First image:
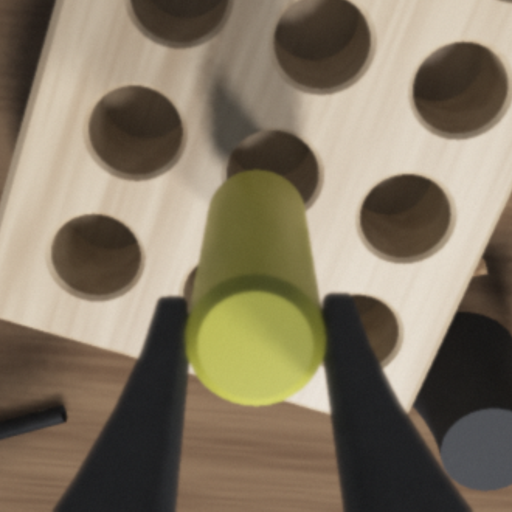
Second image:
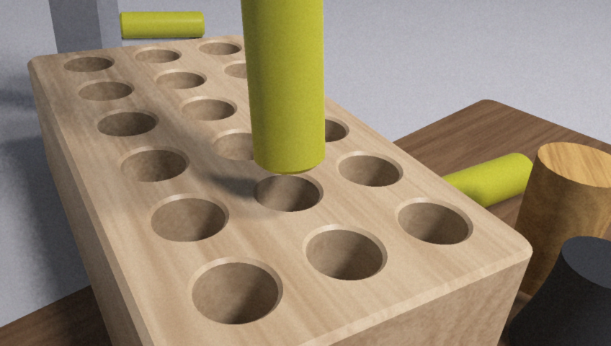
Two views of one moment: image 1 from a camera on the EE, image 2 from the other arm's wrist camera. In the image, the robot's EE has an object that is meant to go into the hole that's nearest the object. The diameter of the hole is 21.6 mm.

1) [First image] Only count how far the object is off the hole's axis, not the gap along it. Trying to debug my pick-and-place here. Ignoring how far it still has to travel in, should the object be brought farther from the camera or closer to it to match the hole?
Closer
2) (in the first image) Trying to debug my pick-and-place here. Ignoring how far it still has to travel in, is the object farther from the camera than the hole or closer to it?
Farther
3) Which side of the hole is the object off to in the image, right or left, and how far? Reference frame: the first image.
Left, 4 mm
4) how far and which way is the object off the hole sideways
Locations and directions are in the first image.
4 mm left
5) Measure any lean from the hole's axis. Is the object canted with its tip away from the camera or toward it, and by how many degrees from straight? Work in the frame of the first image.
Tip away from the camera, 7°
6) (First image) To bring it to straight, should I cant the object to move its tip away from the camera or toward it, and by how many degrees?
Tip toward the camera, 7°
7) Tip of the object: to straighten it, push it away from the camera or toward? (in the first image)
Toward
